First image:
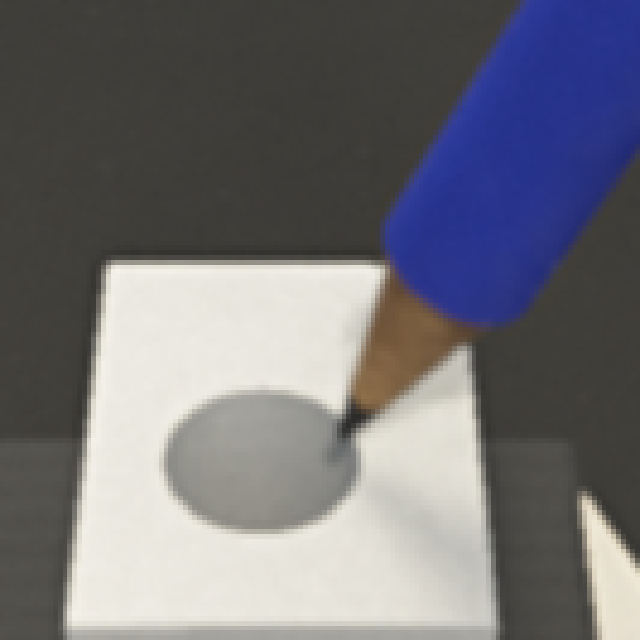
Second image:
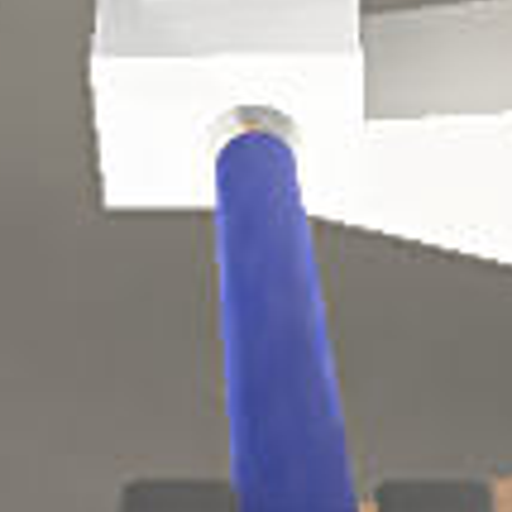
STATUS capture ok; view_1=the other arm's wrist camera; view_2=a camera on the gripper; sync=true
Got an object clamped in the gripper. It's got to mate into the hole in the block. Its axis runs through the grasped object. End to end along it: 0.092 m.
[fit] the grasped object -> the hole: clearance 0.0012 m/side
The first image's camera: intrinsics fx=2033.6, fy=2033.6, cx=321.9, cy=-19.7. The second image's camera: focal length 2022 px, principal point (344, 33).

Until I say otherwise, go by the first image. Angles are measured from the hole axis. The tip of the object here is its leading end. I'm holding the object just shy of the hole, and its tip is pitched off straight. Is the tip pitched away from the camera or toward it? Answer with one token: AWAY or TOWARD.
AWAY
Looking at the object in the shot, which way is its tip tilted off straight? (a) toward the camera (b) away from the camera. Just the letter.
b
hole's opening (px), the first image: (261, 458)
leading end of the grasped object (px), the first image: (343, 434)
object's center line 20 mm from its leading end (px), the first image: (519, 170)
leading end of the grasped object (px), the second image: (249, 120)
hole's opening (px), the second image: (254, 141)
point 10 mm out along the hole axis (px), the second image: (252, 212)
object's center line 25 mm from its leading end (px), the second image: (261, 217)
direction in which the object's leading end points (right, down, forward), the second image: [-0.08, -0.30, 0.95]
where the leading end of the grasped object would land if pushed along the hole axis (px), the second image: (250, 110)
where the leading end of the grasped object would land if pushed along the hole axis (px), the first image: (342, 455)
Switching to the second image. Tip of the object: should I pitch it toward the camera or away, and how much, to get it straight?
Toward, 23°
